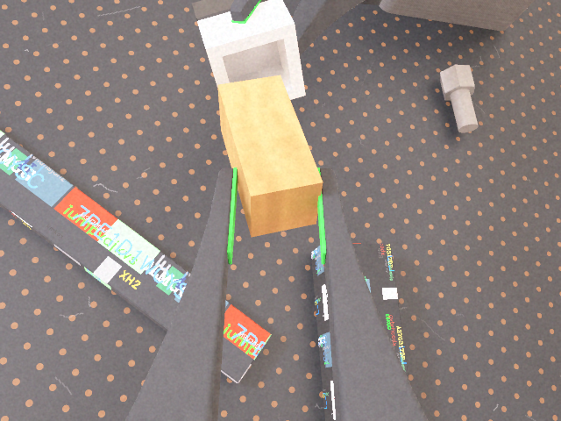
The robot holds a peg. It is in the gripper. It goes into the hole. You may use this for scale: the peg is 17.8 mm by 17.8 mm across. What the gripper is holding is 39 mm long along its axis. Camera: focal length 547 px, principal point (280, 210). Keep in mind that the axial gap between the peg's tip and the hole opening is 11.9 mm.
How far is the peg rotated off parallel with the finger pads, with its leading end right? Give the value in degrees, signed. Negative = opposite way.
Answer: -15
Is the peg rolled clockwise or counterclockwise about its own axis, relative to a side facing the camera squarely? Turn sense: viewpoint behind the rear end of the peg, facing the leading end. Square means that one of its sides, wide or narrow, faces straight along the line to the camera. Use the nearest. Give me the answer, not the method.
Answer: Clockwise
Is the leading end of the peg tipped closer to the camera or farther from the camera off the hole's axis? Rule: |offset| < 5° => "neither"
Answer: Closer
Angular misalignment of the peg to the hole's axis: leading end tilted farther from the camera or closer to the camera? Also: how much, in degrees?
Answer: Closer, 6°
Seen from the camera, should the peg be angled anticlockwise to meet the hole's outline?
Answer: Yes
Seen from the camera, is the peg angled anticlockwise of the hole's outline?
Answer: No
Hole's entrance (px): (258, 73)
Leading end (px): (249, 103)
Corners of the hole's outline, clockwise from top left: (222, 56), (283, 38), (292, 89), (236, 106)
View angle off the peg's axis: 45°
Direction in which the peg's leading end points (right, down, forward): [-0.26, -0.79, 0.55]
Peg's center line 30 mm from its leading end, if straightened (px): (275, 174)
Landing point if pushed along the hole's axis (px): (241, 79)
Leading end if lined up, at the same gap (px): (268, 97)
